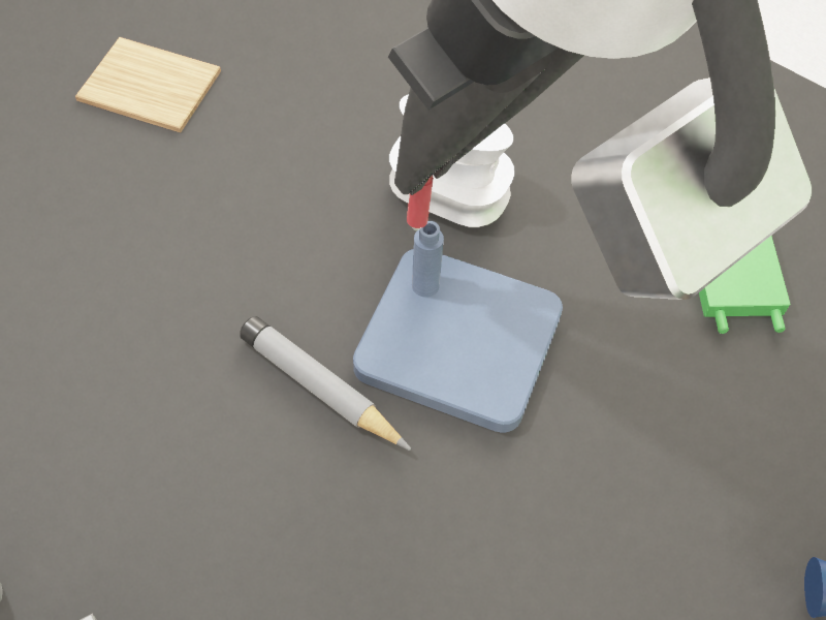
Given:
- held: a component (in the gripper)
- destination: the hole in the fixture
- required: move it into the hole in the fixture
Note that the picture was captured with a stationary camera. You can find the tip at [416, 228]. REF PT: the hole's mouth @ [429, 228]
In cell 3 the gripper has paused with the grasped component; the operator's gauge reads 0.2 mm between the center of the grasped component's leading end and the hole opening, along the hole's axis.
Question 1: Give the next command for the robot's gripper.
Swing the component's top 2.5° left and 2.2° closer to the camera, pivoting on its tip. Shift the component 5.6 mm right. Then push it straight in.
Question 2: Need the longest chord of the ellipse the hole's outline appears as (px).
14 px
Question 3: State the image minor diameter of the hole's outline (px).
11 px
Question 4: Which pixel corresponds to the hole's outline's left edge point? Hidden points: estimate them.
[422, 228]
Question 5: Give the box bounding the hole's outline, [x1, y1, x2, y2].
[422, 223, 436, 234]
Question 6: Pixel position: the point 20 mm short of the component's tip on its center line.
[420, 196]
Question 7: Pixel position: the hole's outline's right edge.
[436, 229]
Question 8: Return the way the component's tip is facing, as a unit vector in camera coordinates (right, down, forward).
[-0.08, 0.57, 0.82]
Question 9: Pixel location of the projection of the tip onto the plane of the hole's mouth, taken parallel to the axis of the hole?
[416, 228]
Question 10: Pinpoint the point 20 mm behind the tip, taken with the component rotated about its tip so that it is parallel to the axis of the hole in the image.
[417, 197]
